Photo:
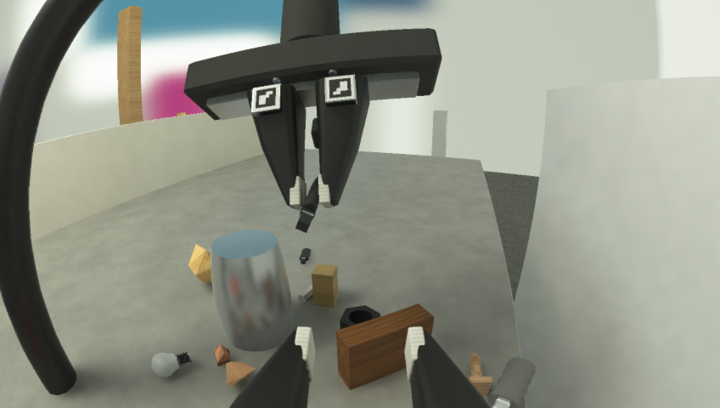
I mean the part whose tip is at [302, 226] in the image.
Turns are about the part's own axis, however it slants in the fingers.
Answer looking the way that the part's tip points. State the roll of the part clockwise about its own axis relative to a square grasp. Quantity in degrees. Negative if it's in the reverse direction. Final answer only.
-30
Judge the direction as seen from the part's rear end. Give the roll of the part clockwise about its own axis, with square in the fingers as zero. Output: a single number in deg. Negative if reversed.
-30
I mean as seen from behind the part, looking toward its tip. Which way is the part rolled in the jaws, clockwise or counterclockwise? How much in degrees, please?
counterclockwise, 30°
